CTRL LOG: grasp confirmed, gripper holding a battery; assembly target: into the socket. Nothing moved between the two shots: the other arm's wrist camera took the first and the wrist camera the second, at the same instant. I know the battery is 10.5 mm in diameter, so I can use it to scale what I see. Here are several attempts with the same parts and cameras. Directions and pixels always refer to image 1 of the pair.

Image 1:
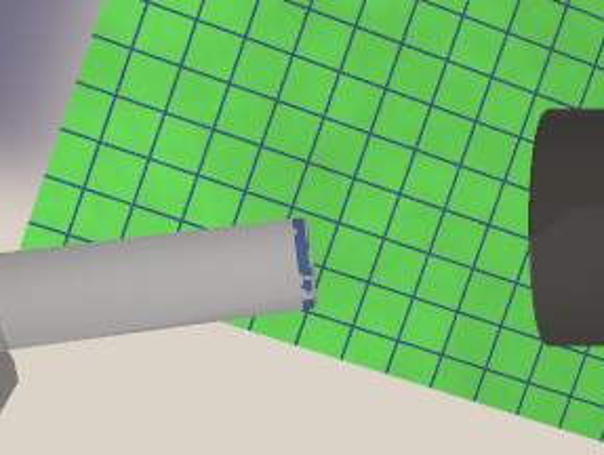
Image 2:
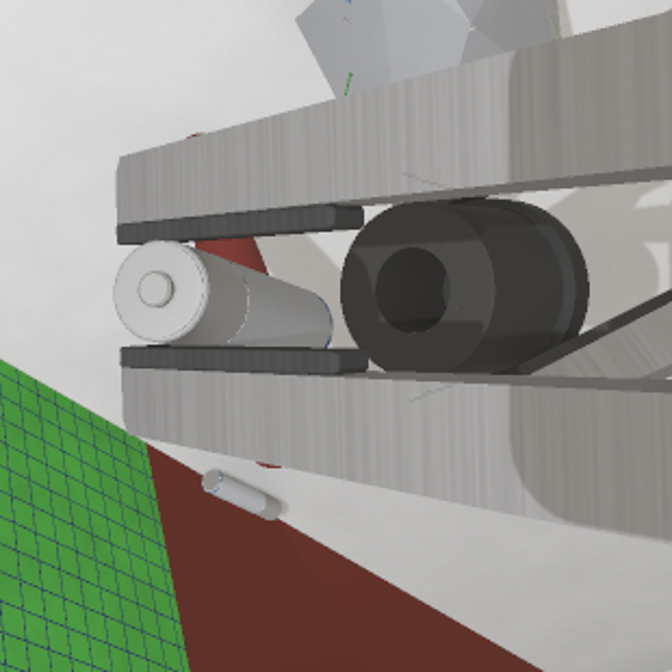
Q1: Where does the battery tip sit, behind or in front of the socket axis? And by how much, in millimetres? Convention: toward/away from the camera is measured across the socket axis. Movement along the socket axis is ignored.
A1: 3 mm behind
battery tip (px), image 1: (312,262)
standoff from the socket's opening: 28 mm

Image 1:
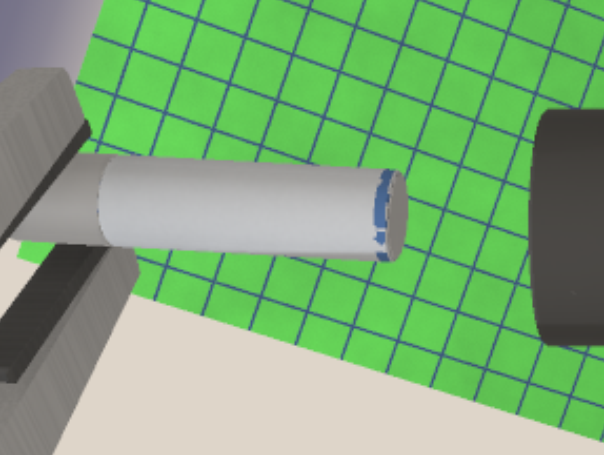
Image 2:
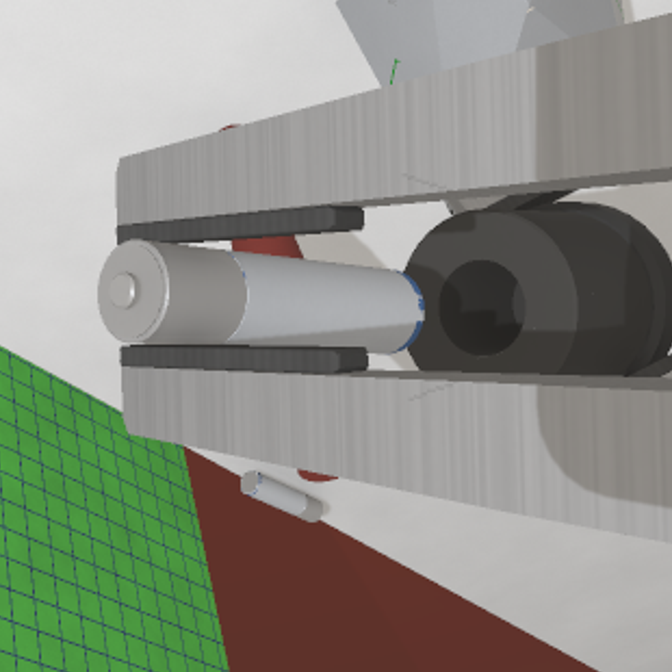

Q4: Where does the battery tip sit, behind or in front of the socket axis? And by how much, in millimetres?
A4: 2 mm behind
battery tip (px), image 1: (399,216)
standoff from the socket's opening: 17 mm

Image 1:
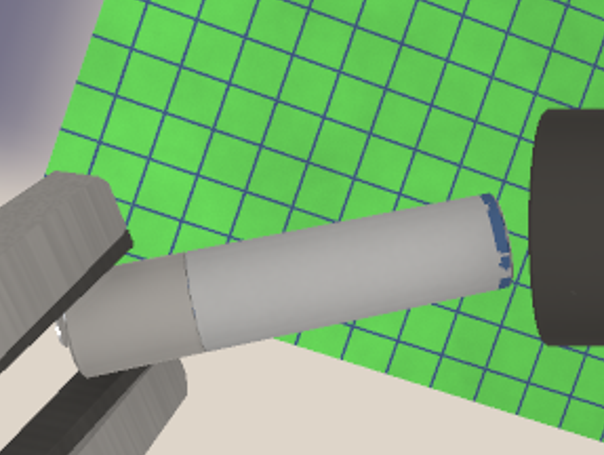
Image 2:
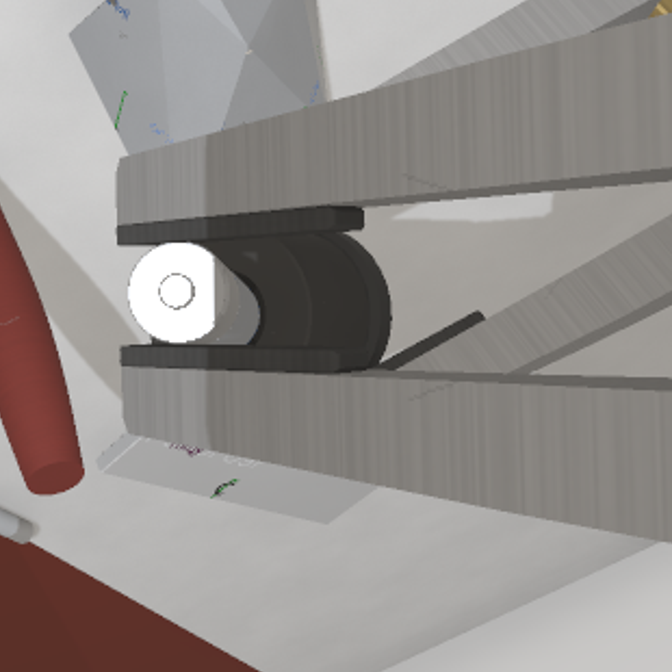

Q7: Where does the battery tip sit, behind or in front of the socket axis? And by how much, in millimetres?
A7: 1 mm in front
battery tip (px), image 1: (501,239)
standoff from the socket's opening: 5 mm

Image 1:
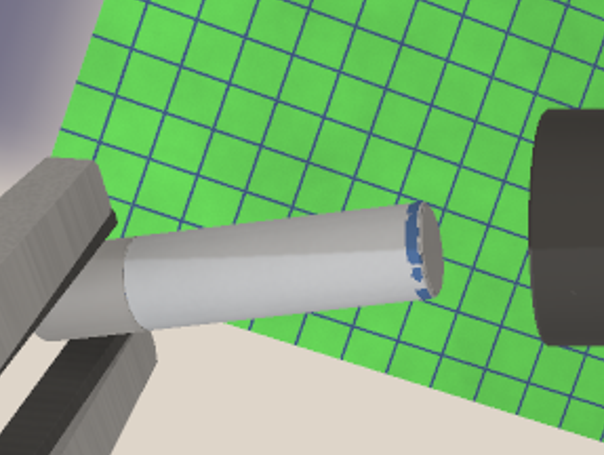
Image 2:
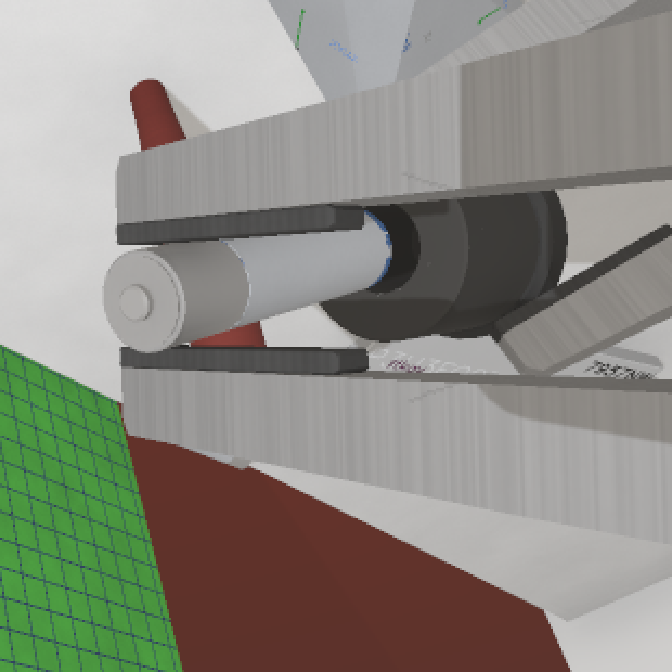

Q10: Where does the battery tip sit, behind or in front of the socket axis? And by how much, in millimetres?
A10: 3 mm in front
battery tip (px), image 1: (433,249)
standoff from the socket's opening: 12 mm
